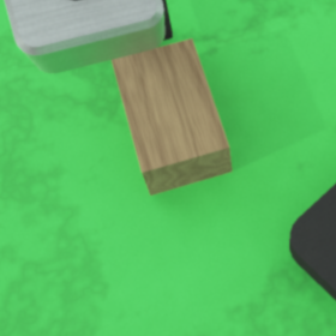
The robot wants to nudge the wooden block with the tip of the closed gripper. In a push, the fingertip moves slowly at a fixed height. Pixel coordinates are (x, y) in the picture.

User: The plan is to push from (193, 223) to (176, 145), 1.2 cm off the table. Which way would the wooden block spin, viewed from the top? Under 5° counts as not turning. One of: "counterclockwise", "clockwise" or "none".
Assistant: none
